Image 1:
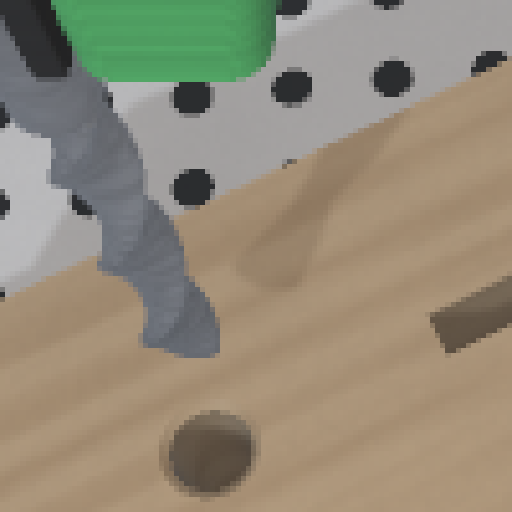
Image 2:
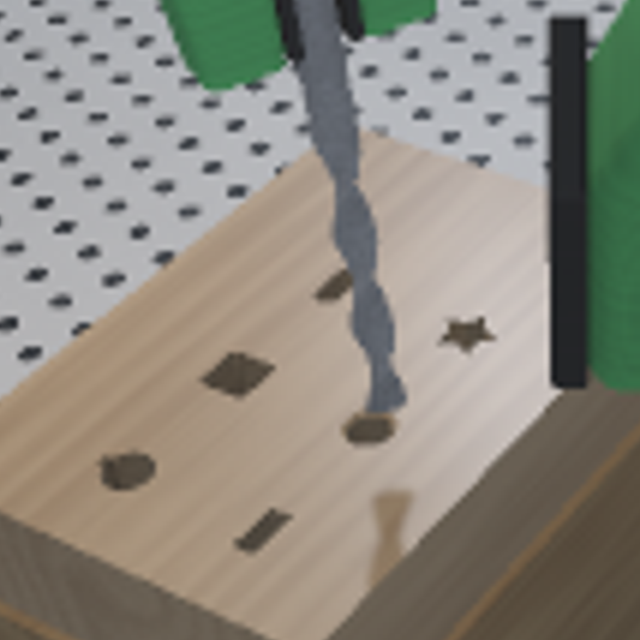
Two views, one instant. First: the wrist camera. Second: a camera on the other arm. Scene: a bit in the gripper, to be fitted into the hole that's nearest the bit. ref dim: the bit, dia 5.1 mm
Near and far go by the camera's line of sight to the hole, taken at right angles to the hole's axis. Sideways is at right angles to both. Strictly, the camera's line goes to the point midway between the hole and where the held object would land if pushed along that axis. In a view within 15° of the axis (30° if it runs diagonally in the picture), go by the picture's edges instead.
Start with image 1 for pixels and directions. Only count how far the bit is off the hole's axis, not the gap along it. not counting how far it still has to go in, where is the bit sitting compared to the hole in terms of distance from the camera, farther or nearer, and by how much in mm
farther, 4.7 mm
